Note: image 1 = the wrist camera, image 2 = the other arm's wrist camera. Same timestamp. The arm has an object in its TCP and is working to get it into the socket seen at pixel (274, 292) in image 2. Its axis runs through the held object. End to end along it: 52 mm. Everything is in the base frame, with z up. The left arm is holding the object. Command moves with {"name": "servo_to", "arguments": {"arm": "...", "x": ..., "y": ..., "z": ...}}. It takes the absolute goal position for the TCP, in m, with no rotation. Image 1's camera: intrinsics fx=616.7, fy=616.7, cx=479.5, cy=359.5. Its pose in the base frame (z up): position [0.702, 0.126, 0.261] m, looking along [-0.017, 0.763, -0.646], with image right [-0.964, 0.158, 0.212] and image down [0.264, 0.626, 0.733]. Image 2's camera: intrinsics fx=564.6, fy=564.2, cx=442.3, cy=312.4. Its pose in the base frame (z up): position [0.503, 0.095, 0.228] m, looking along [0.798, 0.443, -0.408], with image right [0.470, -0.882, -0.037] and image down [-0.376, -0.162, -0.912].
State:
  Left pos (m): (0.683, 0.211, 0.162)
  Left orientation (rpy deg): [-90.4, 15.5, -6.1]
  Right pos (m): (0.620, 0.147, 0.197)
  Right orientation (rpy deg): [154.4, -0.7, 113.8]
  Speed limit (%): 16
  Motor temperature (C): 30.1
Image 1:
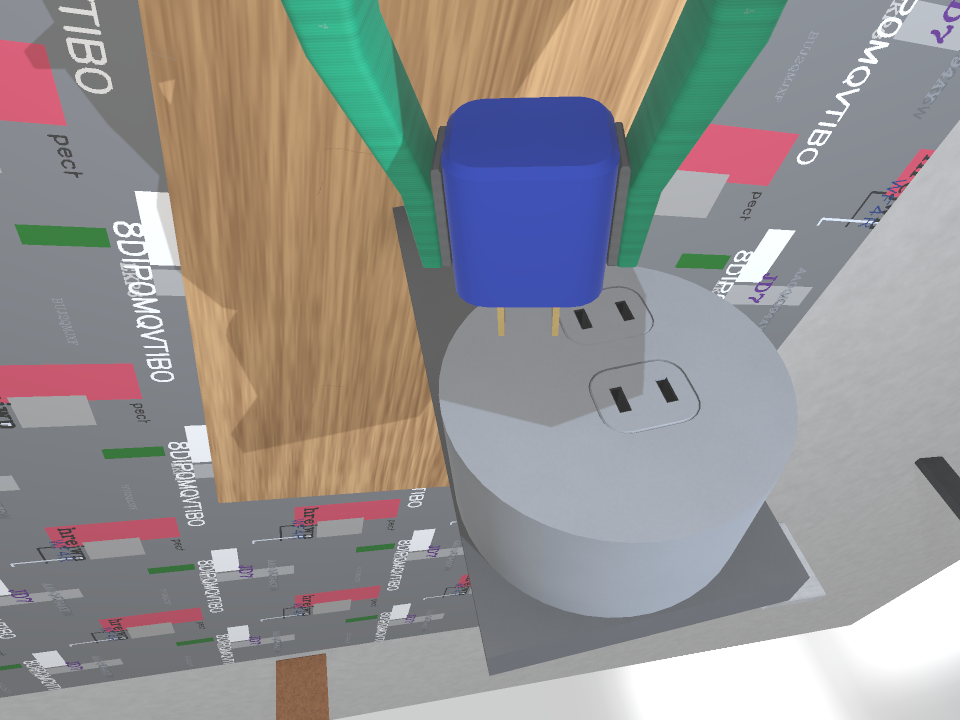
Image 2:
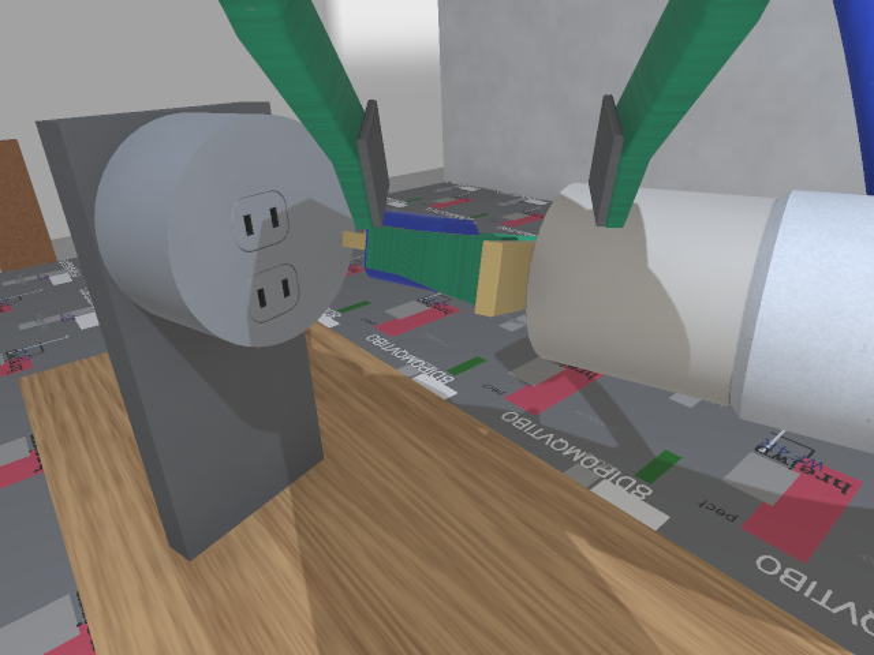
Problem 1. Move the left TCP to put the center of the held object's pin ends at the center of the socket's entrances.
{"name": "servo_to", "arguments": {"arm": "left", "x": 0.657, "y": 0.235, "z": 0.143}}
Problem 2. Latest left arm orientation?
[-90.4, 15.5, -6.1]
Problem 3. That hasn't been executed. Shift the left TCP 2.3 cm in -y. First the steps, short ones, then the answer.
Now at (0.683, 0.211, 0.162)
Move by (0.000, -0.023, 0.000)
x: 0.683 + 0.000 = 0.683
y: 0.211 - 0.023 = 0.188
z: 0.162 + 0.000 = 0.162
Final answer: {"name": "servo_to", "arguments": {"arm": "left", "x": 0.683, "y": 0.188, "z": 0.162}}
